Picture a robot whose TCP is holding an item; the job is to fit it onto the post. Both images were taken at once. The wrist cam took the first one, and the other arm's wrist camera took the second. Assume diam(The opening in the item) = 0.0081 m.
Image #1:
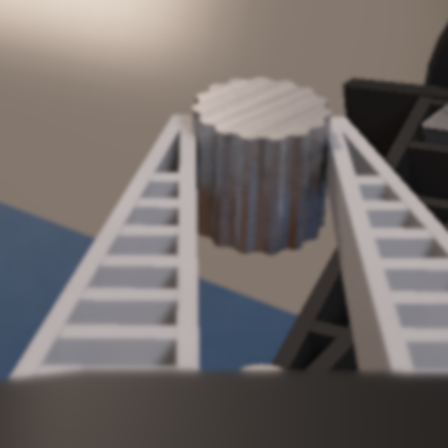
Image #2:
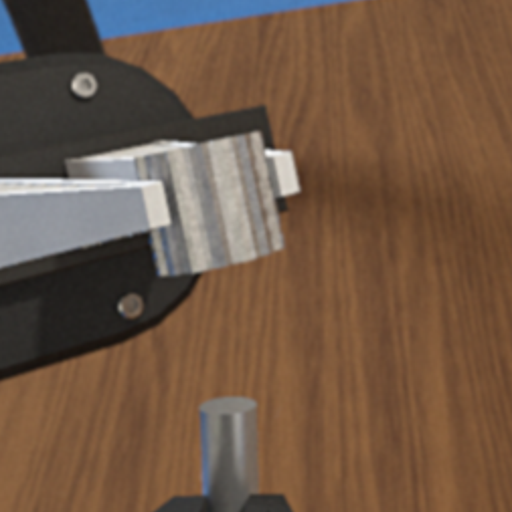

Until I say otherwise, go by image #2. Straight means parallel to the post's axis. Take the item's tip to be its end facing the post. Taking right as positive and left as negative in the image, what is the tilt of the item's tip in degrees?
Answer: 10°

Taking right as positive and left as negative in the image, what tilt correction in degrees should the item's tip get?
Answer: -10°

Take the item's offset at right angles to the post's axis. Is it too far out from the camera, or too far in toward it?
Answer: Too far in toward the camera, 3.8 mm.

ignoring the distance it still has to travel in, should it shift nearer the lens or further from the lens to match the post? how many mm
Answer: further from the lens, 3.8 mm

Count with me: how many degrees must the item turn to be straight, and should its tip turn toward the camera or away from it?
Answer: 4 degrees, away from the camera.

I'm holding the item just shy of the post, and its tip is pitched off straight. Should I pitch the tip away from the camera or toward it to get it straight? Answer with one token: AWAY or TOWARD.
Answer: AWAY
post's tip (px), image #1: (258,380)
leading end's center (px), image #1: (257,217)
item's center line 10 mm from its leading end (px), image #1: (260,148)
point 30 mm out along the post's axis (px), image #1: (235,161)
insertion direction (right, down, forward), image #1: [0.10, 0.97, 0.20]
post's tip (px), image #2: (228,405)
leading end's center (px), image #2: (221,259)
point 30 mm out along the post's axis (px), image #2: (221,188)
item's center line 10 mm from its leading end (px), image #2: (206,186)
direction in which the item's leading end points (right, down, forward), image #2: [0.20, 0.98, 0.01]
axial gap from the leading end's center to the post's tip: 20.9 mm
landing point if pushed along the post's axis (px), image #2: (226,414)
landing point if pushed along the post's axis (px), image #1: (272,366)

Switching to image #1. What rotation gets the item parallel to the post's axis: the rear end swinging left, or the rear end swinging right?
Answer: left

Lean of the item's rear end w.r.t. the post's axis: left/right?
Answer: right

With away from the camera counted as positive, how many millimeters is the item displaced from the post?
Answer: 3.2 mm
